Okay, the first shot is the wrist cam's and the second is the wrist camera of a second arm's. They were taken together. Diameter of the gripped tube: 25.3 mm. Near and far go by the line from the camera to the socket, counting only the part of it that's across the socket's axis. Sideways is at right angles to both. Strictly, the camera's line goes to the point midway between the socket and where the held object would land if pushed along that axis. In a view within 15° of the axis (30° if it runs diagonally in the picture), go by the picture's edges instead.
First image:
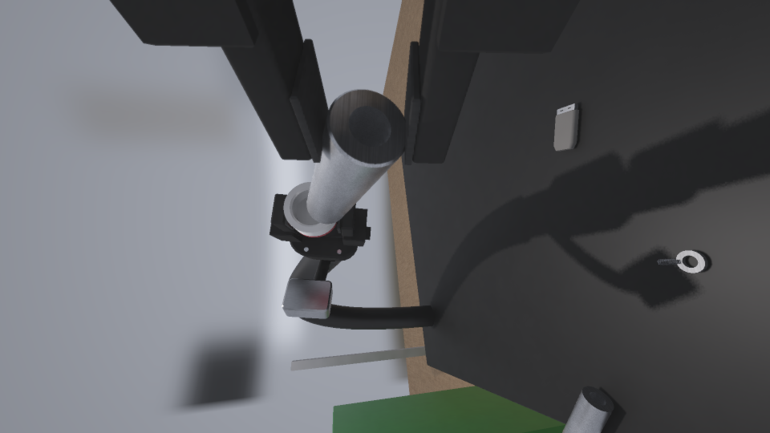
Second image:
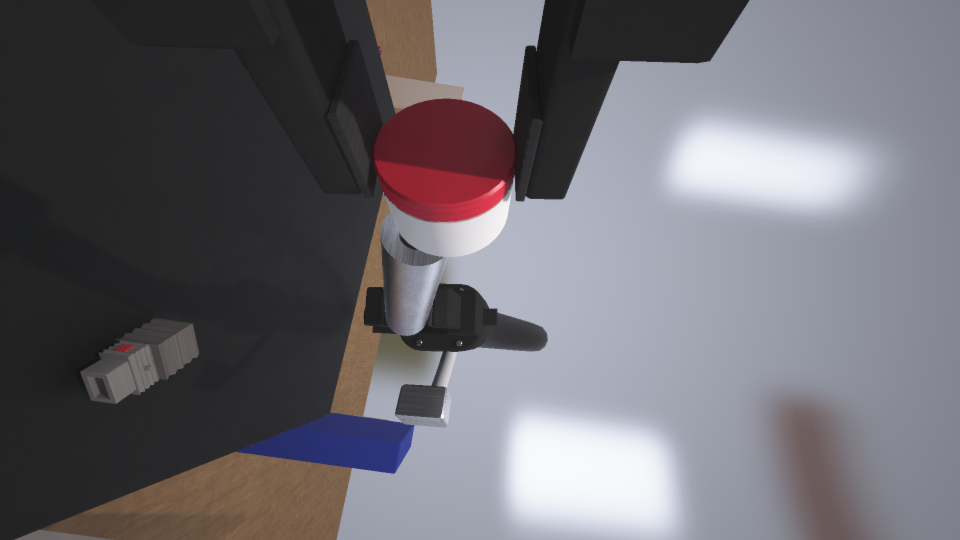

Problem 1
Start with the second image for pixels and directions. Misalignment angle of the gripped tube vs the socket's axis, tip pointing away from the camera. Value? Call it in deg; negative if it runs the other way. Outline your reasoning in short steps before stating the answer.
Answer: Tip at (417, 233)
50 mm back along its center line: (410, 285)
If it were straight, that would be at (432, 287)
The difference has a component of 4.6 px farther from the camera
At about 1.89 px/mm, that's 4.6 / 1.89 = 2.4 mm
Its tail end leans asin(2.4 / 50) = 3° that way, so its tip points closer to the camera
So: -3
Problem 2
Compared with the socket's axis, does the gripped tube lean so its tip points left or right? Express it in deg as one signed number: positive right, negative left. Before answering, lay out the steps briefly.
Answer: Tip at (417, 233)
50 mm back along its center line: (410, 285)
If it were straight, that would be at (432, 287)
The difference has a component of 21.1 px left
At about 2.09 px/mm, that's 21.1 / 2.09 = 10.1 mm
Its tail end leans asin(10.1 / 50) = 12° that way, so its tip points right
So: 12
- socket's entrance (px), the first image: (310, 206)
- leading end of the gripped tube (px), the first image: (327, 204)
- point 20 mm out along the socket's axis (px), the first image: (306, 198)
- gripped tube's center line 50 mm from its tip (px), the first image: (340, 179)
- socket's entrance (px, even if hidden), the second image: (450, 205)
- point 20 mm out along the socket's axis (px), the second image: (453, 238)
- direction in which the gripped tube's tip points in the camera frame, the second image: [0.23, -0.41, -0.88]
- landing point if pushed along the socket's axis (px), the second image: (410, 208)
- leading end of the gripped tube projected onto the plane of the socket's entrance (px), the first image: (328, 210)
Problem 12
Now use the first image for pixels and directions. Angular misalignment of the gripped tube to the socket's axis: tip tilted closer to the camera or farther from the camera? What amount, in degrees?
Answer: farther, 6°
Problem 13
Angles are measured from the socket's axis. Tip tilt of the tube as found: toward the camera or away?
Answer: As found, the tip is tilted 6° away from the camera.
